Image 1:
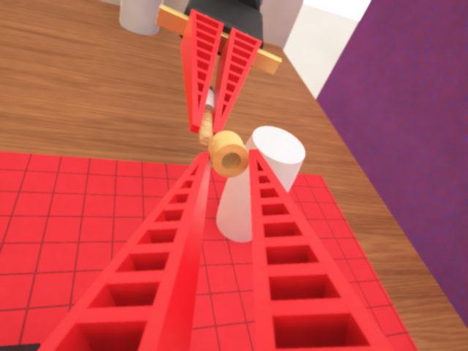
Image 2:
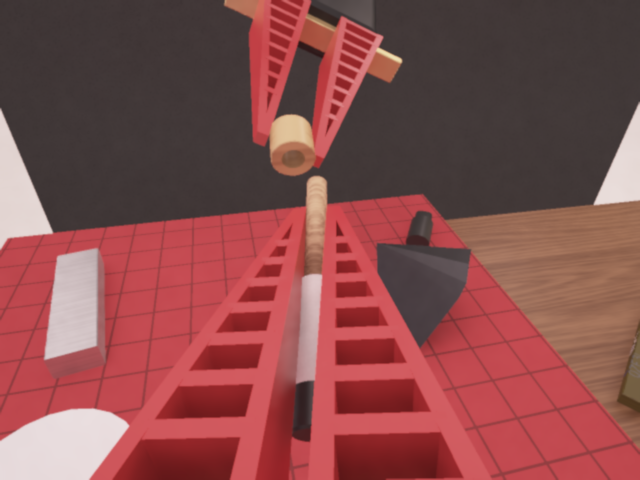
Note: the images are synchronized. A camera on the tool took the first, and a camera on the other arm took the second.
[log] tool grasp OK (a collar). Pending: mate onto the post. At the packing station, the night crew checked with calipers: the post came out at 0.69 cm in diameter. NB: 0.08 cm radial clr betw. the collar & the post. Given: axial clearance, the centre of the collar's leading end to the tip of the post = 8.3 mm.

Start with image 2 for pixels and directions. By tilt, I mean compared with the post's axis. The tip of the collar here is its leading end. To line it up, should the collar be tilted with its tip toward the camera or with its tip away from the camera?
Tilt it 3° with its tip toward the camera.

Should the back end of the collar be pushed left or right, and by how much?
Right, 7°

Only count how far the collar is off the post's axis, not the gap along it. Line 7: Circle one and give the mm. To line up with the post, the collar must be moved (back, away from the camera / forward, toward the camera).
Back, away from the camera, 3.1 mm

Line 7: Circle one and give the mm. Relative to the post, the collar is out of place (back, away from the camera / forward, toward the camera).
Forward, toward the camera, 3.1 mm
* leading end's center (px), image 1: [225, 146]
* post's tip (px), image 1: [205, 141]
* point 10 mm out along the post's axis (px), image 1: [205, 150]
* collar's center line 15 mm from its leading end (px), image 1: [231, 160]
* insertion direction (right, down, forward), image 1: [-0.07, -0.51, 0.85]
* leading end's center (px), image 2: [293, 159]
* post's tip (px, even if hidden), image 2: [316, 181]
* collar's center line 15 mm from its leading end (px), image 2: [290, 133]
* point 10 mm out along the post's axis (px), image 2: [317, 164]
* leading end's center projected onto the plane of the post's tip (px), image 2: [292, 173]
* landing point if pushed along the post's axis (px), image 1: [224, 139]
